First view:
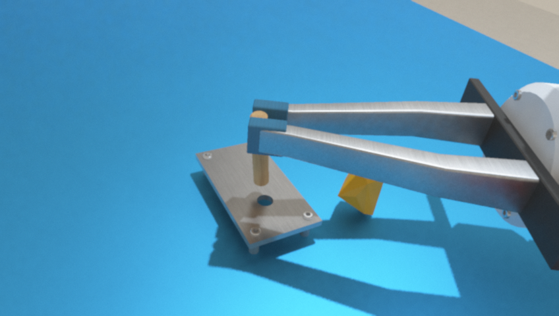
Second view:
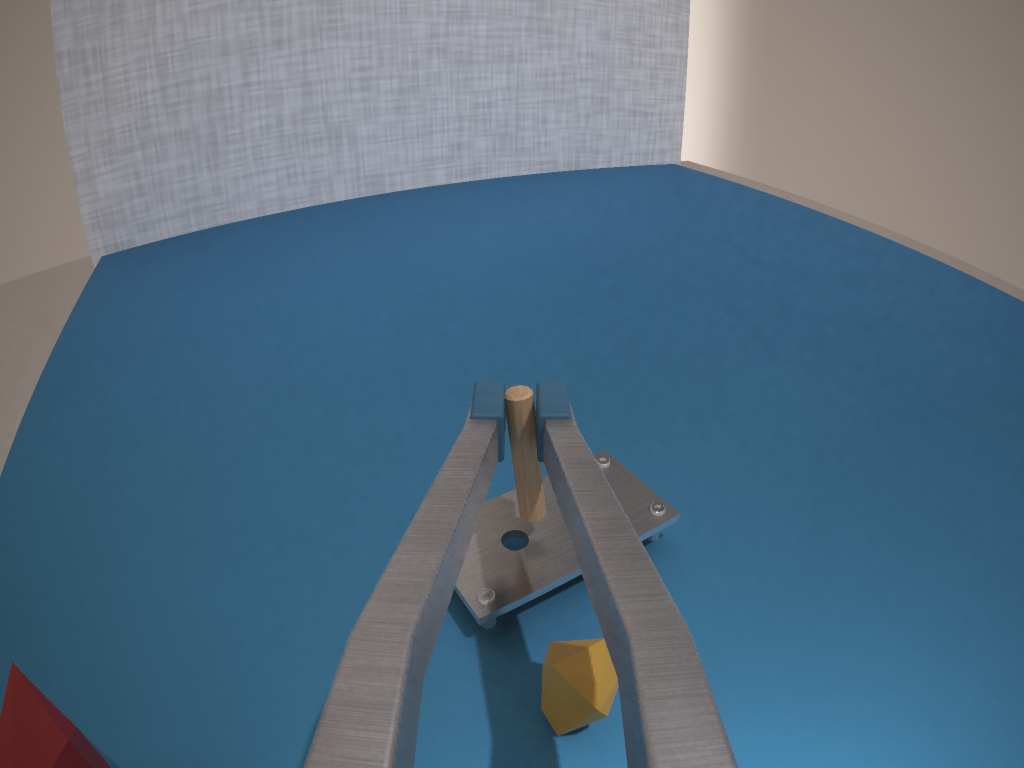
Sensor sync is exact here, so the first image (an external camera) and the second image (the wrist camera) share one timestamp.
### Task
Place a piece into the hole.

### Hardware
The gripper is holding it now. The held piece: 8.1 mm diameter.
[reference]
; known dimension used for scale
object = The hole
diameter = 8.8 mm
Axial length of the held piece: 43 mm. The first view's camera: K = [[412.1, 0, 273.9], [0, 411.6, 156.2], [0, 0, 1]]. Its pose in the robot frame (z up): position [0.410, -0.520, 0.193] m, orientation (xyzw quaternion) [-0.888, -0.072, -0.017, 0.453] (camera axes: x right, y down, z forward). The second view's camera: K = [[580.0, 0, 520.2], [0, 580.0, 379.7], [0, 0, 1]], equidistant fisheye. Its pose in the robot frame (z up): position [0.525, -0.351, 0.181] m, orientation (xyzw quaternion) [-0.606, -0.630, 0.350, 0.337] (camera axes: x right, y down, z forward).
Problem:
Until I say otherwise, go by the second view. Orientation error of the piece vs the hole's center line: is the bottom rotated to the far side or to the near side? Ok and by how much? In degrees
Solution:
near side, 5°

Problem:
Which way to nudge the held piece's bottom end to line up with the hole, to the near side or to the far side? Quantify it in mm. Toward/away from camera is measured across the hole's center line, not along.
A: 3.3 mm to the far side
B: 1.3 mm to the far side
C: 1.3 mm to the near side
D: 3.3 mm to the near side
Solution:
D

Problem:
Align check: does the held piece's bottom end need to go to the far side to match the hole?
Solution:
no

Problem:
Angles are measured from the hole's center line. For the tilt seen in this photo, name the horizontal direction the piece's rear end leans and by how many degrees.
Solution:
Left, 6°

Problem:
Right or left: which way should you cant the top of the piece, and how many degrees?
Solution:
Right, 6 degrees

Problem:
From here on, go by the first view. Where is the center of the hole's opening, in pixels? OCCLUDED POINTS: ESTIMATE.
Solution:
(265, 200)

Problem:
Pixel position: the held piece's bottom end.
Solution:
(261, 181)

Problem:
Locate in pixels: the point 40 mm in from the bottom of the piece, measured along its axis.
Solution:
(258, 121)

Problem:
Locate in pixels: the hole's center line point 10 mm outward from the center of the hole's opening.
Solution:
(266, 186)

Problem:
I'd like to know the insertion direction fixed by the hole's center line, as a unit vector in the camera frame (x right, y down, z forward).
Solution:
[-0.10, 0.80, 0.59]

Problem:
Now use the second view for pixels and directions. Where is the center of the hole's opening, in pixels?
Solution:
(515, 540)

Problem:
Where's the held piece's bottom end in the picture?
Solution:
(533, 515)

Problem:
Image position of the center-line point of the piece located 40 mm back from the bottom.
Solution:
(519, 402)

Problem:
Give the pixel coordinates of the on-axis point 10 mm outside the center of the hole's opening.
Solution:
(514, 517)

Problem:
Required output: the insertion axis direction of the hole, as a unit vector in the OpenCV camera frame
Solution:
[0.00, 0.85, 0.53]

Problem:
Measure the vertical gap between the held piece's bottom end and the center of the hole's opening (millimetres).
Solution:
7.9 mm

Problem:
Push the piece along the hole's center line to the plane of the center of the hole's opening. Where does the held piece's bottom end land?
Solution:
(532, 532)

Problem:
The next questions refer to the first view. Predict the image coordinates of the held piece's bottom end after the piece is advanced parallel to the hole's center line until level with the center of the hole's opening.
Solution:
(260, 192)
